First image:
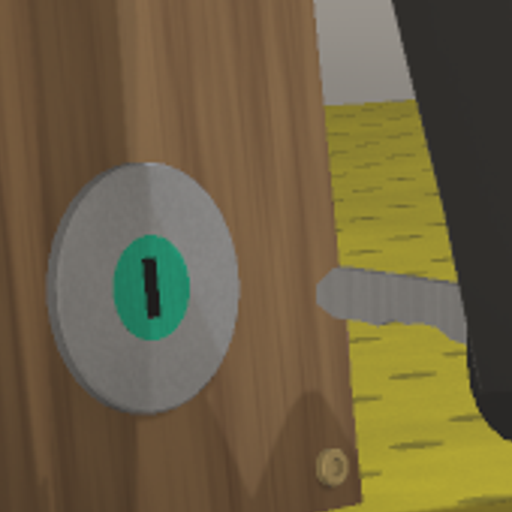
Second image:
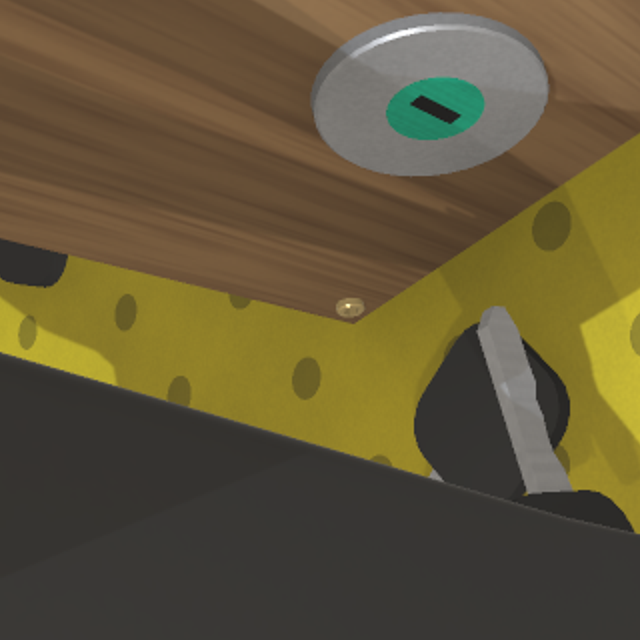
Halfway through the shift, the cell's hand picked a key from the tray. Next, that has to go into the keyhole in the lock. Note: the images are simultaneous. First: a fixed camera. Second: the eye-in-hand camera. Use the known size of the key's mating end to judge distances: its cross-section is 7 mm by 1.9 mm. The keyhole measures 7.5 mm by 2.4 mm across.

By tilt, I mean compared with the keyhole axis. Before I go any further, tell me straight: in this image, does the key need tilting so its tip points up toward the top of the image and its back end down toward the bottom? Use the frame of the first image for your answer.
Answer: No
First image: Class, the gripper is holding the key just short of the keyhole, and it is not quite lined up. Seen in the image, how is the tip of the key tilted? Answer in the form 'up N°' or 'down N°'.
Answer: up 6°
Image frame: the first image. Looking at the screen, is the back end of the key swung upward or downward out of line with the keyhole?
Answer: downward
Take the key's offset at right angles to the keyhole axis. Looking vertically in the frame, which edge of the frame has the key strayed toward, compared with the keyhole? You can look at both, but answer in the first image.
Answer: The bottom edge
